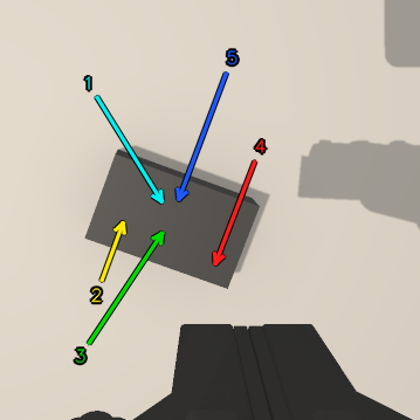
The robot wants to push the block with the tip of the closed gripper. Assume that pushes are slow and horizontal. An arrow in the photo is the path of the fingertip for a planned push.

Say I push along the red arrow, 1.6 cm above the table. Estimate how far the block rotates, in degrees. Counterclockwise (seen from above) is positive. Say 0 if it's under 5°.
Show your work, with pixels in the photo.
The push goes from [254, 161] to [215, 263].
In the photo, it goes mostly down.
The center of mass is at [171, 217].
The push's line passes right of the center of mass.
Pushing down, right of the center of mass, turns it clockwise.
Answer: -54
